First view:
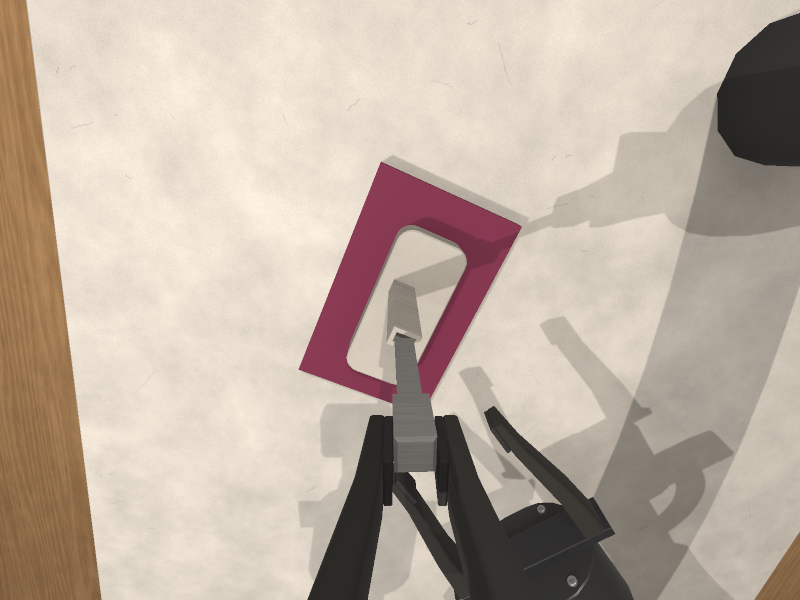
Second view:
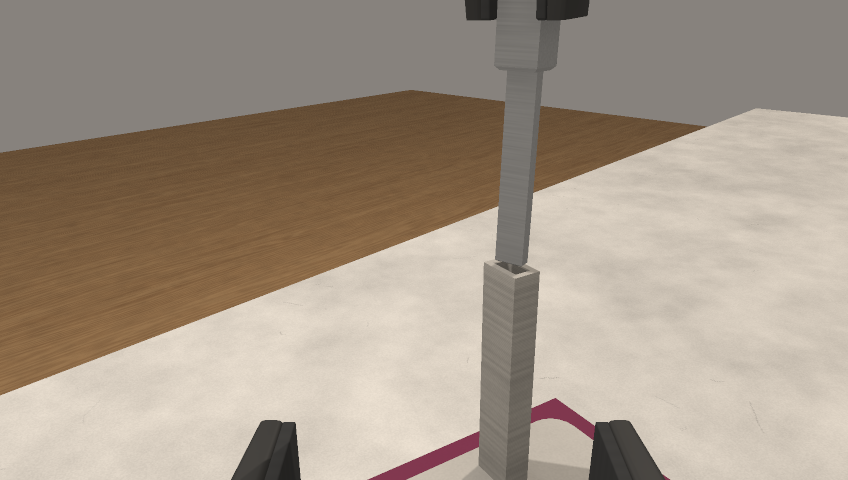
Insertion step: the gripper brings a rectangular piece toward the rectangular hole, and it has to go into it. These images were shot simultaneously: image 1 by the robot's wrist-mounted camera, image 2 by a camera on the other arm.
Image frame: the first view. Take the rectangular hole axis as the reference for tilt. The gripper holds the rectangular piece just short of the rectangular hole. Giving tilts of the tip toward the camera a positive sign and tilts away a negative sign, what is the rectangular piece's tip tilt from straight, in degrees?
-2°
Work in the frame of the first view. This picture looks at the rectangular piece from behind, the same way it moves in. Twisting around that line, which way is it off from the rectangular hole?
Counterclockwise.
